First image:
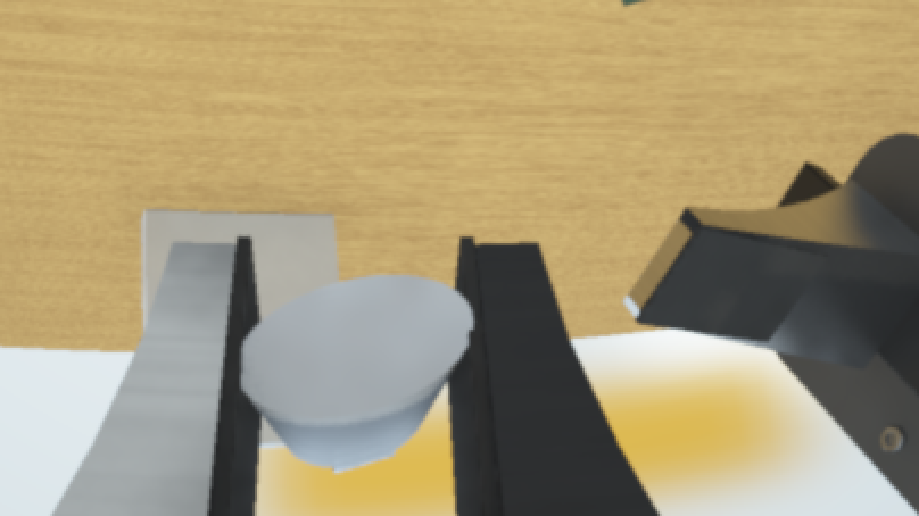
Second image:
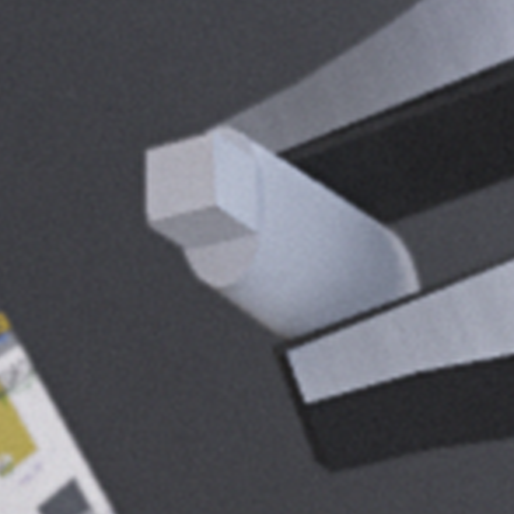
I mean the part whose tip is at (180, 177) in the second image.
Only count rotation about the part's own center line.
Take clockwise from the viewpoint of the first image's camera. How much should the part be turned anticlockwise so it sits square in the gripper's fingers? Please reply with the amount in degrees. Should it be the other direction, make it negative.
-17
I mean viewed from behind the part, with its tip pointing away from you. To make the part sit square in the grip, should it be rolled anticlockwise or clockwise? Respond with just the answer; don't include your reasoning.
clockwise
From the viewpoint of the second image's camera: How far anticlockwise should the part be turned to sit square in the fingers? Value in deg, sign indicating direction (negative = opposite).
17
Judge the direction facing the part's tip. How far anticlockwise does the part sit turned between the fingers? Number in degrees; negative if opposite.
-17
